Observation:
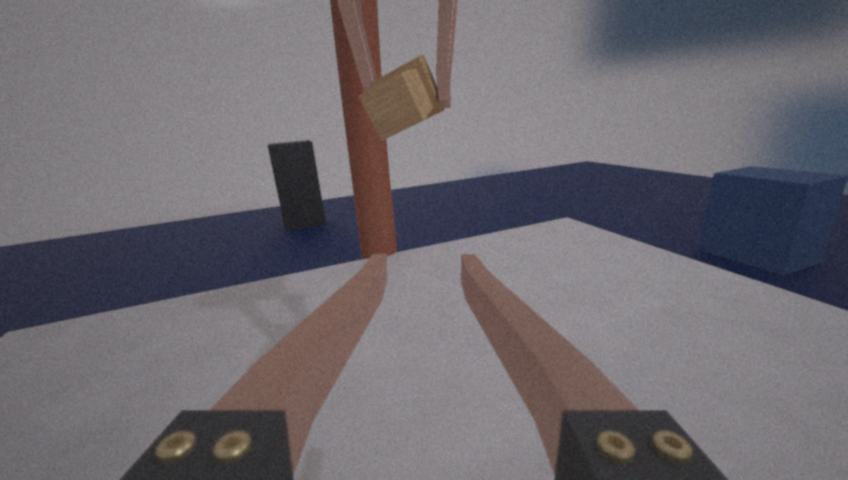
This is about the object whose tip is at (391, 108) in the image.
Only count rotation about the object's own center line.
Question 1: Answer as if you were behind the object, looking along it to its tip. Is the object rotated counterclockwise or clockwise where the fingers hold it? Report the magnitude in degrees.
14° clockwise
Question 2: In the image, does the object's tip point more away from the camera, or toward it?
Toward
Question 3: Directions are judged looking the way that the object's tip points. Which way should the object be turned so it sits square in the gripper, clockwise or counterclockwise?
Counterclockwise
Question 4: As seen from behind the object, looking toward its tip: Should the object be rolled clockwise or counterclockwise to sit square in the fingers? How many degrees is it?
14° counterclockwise
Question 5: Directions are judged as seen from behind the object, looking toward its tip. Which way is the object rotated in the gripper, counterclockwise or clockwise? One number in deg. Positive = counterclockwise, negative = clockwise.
-14
